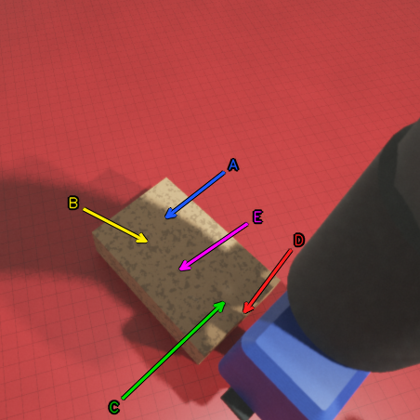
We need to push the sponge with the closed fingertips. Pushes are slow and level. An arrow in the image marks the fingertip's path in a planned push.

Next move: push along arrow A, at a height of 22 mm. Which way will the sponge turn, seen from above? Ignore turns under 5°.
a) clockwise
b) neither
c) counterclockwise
c
